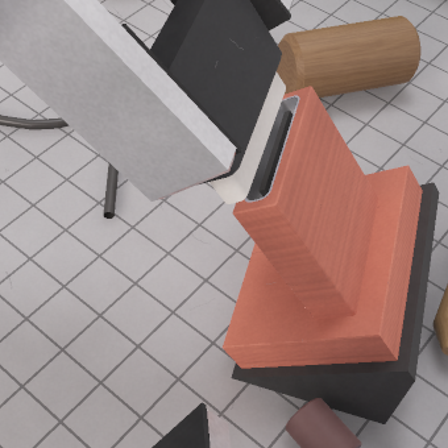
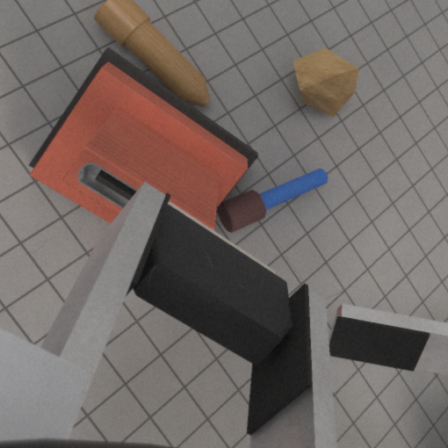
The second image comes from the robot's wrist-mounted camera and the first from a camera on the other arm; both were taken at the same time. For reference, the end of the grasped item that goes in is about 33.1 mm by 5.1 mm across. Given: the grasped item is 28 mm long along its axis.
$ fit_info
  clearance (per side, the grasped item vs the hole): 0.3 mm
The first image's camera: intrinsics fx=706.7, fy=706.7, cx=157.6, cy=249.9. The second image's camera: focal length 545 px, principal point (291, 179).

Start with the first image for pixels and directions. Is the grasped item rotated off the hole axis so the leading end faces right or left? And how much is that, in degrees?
0.2° right
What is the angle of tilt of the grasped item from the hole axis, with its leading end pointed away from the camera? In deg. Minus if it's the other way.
-0.8
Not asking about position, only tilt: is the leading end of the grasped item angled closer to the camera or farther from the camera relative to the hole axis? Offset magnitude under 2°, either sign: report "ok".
ok
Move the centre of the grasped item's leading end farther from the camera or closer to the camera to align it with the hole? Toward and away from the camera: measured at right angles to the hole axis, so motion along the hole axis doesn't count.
farther
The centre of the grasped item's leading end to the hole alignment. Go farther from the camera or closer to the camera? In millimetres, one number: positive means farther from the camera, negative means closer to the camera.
20.4
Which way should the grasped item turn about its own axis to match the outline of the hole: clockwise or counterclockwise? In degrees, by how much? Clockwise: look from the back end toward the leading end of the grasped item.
0.8° counterclockwise
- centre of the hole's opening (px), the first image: (273, 146)
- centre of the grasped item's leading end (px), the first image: (257, 142)
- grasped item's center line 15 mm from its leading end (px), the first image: (217, 84)
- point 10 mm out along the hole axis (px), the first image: (251, 114)
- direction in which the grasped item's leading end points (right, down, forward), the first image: [0.57, 0.63, 0.53]
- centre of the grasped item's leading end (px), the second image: (217, 244)
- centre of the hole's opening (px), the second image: (140, 206)
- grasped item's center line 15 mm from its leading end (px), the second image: (213, 278)
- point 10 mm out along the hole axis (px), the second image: (133, 223)
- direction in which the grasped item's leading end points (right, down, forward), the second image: [-0.07, -0.38, 0.92]
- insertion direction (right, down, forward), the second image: [-0.09, -0.38, 0.92]
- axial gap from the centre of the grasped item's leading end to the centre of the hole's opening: 15.4 mm
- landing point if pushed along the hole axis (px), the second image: (219, 215)
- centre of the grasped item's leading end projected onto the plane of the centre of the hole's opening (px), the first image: (294, 195)
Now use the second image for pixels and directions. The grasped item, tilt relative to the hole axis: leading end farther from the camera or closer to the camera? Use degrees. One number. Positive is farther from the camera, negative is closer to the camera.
-0.4
